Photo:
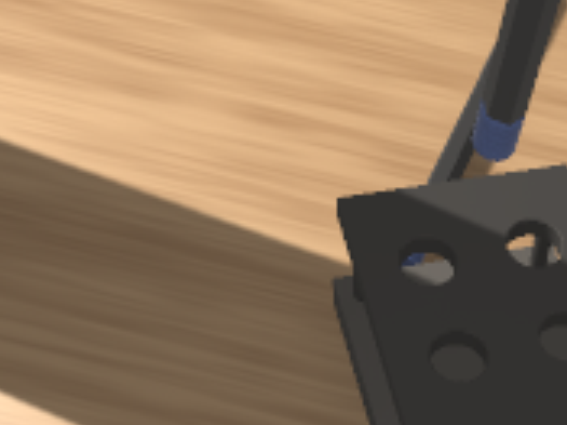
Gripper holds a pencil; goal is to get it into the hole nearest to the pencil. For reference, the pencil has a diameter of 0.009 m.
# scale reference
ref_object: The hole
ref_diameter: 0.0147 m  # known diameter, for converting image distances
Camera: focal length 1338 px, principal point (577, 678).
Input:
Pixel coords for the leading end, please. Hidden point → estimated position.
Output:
(493, 145)
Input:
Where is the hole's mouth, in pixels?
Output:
(459, 355)
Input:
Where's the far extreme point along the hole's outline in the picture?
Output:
(462, 330)
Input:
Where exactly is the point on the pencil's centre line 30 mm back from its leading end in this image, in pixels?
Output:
(522, 39)
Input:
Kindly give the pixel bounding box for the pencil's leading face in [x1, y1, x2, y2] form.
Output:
[476, 130, 509, 160]
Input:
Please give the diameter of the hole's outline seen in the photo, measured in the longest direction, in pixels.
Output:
59 px
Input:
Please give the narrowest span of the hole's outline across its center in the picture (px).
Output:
50 px
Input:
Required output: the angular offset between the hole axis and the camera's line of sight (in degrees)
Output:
33.6°
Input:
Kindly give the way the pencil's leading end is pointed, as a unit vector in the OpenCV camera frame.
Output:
[-0.24, 0.26, 0.94]
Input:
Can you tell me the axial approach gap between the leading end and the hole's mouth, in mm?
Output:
71.8 mm
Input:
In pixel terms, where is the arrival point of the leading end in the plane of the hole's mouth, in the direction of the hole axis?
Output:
(465, 347)
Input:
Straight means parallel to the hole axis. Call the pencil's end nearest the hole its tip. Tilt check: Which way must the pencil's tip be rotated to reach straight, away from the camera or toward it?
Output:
The tip must be rotated 3.8° toward the camera.
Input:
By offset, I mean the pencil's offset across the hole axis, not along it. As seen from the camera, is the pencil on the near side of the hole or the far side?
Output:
far
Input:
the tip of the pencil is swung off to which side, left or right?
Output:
left
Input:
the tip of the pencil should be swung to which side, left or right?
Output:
right
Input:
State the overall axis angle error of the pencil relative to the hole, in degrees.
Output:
6.3°
